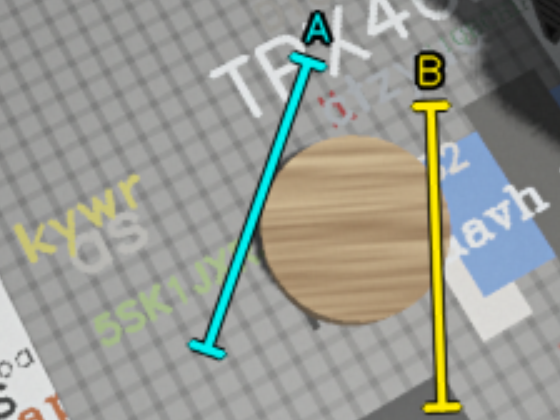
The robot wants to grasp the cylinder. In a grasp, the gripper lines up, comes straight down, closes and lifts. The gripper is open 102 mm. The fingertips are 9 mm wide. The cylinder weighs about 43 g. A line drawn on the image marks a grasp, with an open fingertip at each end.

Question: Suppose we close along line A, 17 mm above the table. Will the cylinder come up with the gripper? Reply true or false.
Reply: false
